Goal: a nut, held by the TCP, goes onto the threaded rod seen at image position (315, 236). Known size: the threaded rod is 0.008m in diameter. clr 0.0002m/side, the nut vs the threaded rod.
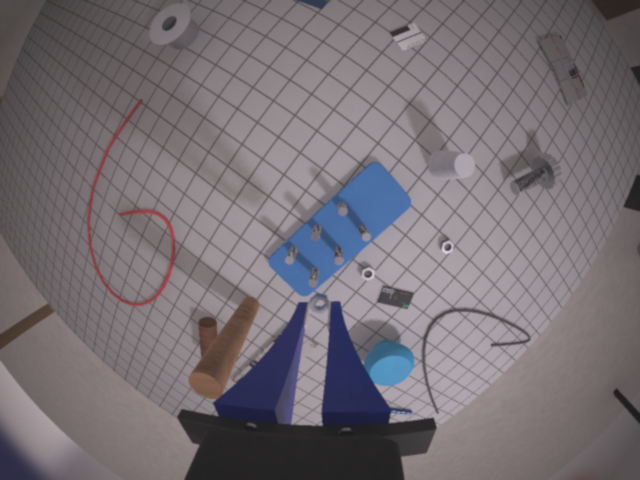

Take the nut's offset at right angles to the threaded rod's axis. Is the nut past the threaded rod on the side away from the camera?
Yes
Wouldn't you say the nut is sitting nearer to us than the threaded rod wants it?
No
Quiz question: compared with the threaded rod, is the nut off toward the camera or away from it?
Away from it
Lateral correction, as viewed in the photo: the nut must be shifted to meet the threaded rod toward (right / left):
Left
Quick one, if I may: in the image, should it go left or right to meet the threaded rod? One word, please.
left
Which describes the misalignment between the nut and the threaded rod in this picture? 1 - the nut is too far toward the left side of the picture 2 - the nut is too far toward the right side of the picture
2
